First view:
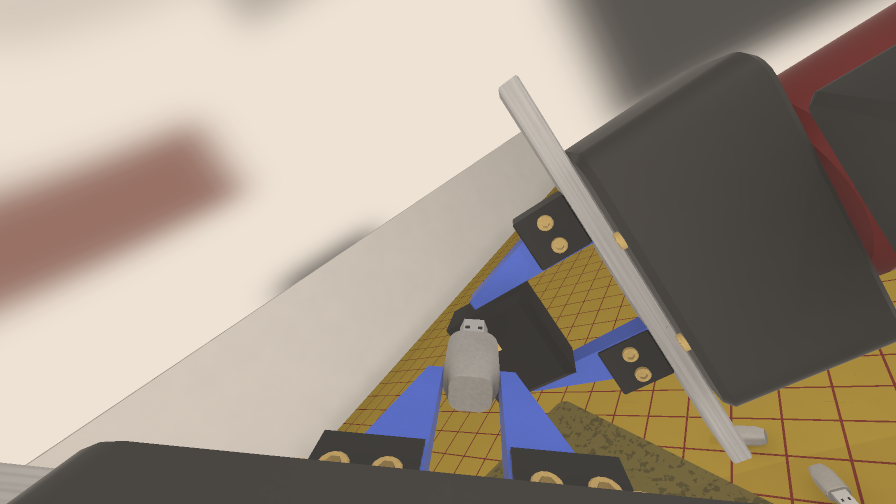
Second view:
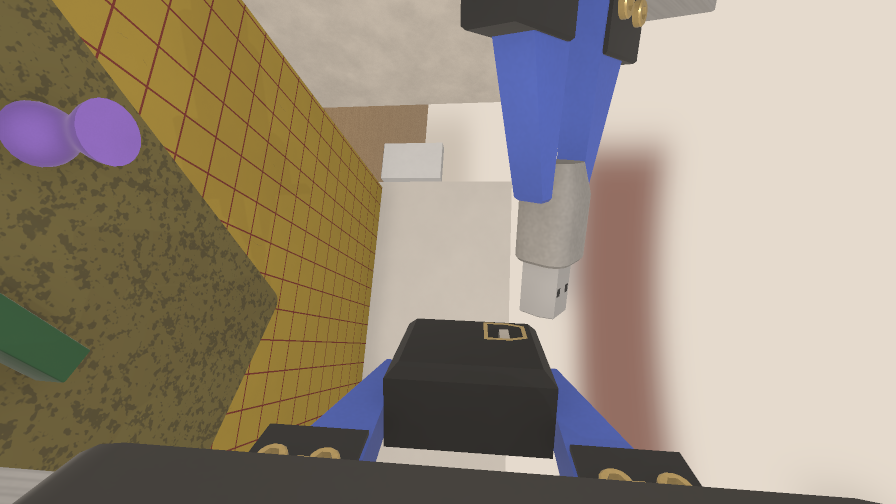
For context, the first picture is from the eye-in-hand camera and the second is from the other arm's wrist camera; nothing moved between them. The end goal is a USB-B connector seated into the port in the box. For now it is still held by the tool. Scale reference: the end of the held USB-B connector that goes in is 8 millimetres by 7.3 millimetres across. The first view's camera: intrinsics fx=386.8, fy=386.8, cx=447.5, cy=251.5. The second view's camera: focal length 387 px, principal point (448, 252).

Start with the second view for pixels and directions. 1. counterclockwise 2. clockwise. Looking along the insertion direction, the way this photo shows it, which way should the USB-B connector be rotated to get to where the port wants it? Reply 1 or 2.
1

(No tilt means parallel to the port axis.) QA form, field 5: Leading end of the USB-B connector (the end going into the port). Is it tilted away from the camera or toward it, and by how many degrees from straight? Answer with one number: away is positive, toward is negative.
8°

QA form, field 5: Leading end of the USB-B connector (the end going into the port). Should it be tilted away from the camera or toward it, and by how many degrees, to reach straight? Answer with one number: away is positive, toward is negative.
-8°

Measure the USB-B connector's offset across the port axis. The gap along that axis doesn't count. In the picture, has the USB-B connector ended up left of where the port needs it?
No

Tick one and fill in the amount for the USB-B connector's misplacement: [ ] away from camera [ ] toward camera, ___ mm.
Toward camera, 3.0 mm
